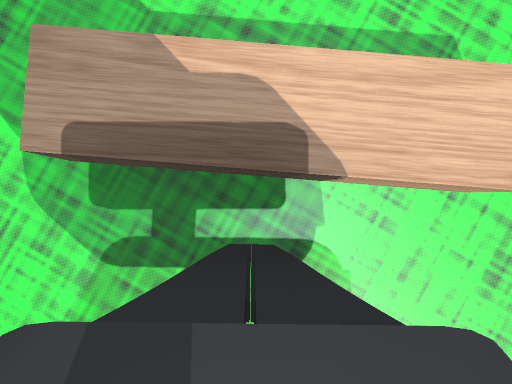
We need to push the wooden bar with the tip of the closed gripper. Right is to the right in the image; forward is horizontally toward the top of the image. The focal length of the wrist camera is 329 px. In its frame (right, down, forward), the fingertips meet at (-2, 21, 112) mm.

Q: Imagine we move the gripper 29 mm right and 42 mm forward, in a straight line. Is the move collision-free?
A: No
